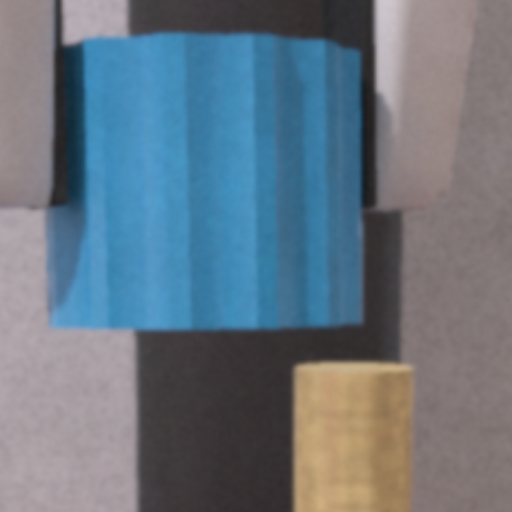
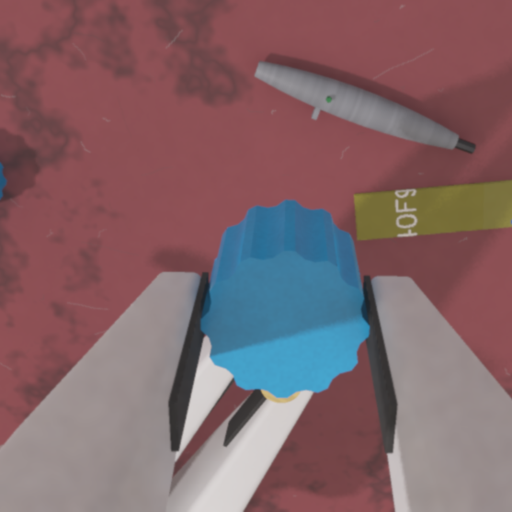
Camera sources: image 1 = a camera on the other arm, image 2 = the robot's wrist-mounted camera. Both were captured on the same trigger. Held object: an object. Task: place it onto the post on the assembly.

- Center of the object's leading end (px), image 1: x=205, y=324
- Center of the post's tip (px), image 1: x=354, y=367
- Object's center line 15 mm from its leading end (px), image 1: x=201, y=128
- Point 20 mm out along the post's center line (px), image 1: x=356, y=52
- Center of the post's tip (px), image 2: x=281, y=386
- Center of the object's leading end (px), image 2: x=286, y=267
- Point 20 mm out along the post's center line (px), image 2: x=279, y=461
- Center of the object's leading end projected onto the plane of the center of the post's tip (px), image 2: x=286, y=263
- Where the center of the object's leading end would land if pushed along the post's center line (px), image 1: x=205, y=341
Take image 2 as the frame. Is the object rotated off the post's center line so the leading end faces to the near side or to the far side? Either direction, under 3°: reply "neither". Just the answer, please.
neither
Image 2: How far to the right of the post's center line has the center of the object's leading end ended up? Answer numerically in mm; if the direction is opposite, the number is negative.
+0.5
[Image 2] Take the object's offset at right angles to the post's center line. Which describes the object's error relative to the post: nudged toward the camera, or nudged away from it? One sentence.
It's nudged toward the camera.
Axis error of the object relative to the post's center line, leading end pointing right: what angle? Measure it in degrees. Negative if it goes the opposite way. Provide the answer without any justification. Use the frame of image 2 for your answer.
+0.1
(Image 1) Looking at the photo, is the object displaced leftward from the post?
Yes
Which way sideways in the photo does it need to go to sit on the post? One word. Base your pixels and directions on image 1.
right
